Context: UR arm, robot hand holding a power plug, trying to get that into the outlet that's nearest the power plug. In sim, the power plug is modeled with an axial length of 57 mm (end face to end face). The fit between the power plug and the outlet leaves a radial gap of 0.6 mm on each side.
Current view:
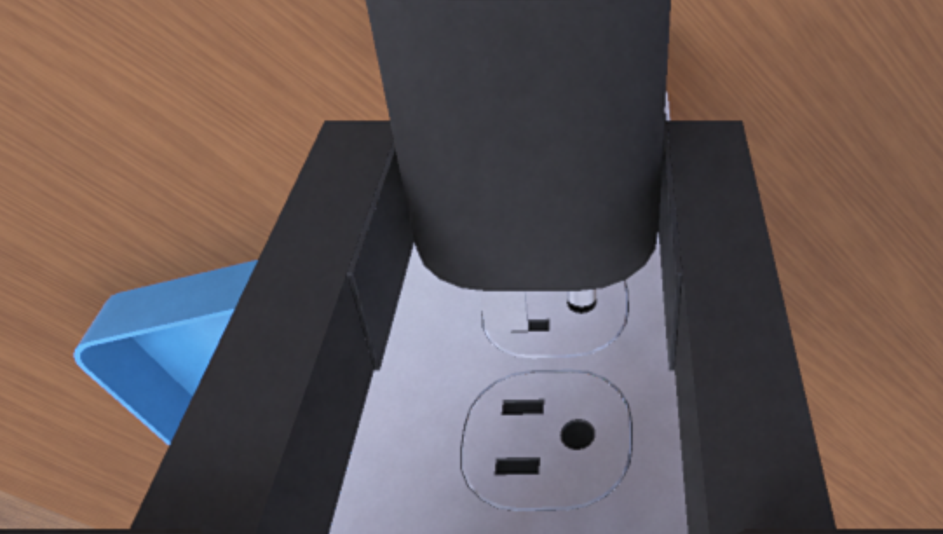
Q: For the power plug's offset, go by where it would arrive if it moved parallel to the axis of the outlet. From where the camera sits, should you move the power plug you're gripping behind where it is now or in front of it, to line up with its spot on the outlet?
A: Behind

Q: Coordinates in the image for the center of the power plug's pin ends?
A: [544, 296]

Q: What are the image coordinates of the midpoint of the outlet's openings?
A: [547, 435]

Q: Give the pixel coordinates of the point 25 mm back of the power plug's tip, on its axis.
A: [535, 171]

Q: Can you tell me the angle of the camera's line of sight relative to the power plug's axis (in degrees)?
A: 43

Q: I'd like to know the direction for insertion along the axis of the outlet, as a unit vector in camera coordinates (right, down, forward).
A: [0.04, 0.78, 0.62]

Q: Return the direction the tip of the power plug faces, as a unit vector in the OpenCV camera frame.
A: [0.00, 0.79, 0.62]

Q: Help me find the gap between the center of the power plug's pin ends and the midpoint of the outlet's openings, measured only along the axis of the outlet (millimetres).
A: 42.2

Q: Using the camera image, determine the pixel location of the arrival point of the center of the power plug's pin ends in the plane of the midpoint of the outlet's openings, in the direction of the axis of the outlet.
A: [564, 449]

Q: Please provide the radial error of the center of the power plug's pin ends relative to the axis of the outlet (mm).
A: 4.7
